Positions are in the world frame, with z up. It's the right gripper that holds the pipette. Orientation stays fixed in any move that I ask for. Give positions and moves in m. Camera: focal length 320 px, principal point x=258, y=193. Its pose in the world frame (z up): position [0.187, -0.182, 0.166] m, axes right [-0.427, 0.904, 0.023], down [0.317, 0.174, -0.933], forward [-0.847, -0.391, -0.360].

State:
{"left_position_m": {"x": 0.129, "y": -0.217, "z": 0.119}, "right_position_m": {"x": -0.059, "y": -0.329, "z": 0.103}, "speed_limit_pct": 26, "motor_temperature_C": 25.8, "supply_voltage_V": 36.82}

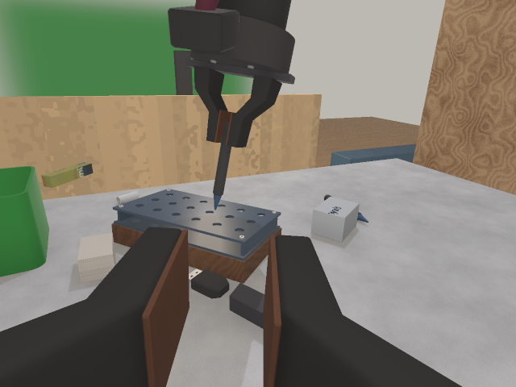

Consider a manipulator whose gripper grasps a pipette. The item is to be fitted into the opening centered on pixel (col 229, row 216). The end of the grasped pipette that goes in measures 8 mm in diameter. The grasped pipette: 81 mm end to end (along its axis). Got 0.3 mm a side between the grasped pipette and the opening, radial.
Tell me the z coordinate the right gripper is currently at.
0.103
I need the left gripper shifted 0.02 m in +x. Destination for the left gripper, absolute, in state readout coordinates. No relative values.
{"x": 0.149, "y": -0.217, "z": 0.119}
